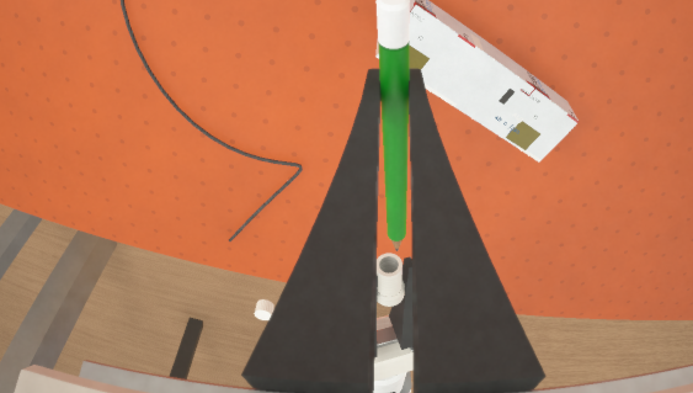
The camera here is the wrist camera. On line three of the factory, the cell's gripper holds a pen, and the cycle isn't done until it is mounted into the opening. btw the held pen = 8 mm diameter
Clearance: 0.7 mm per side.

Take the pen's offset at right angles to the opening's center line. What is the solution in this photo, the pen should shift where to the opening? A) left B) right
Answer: A

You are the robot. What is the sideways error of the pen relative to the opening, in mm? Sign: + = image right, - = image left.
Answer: +4 mm

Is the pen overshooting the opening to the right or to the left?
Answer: right

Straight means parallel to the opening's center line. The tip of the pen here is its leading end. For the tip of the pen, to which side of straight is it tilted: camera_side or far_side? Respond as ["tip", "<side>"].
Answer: ["tip", "far_side"]

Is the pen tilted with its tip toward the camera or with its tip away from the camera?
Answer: It's tilted 6° with its tip away from the camera.
